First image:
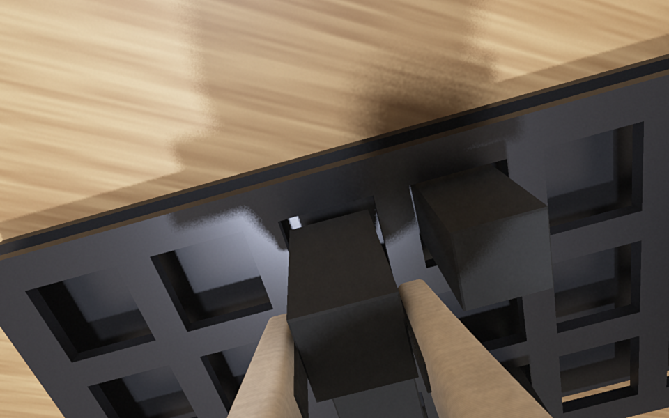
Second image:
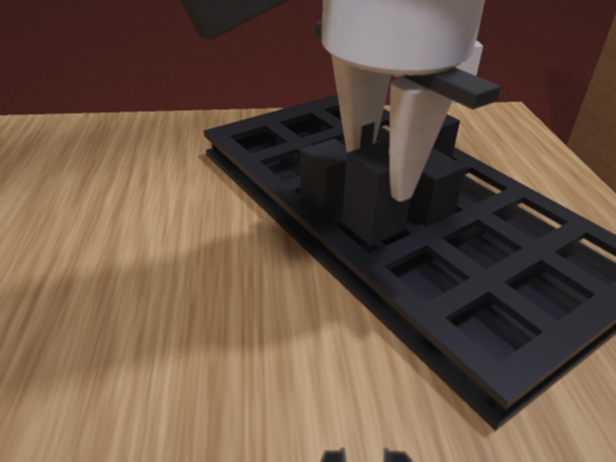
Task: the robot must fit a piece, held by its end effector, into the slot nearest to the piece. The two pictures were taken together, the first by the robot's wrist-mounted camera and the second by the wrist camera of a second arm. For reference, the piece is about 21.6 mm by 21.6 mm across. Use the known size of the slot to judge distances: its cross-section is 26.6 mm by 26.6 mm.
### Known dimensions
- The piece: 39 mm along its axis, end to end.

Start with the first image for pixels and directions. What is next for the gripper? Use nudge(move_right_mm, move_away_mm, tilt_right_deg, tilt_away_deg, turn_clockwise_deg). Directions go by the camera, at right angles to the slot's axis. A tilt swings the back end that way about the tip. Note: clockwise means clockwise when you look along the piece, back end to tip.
nudge(0.0, 0.1, 0, 0, -1)
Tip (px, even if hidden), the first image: (338, 253)
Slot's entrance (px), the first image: (337, 250)
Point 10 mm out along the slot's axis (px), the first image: (341, 268)
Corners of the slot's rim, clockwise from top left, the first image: (277, 221), (373, 195), (393, 277), (305, 300)
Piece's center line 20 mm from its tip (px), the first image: (345, 294)
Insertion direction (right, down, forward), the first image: [-0.07, -0.38, 0.92]
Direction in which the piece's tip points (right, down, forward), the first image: [-0.07, -0.38, 0.92]
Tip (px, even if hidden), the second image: (373, 226)
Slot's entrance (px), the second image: (372, 229)
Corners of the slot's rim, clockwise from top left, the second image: (334, 224), (375, 207), (411, 234), (369, 254)
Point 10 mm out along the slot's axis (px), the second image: (374, 212)
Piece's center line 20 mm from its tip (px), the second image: (377, 192)
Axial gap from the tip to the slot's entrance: 1.6 mm
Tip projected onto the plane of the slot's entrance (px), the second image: (372, 229)
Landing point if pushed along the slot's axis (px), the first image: (337, 250)
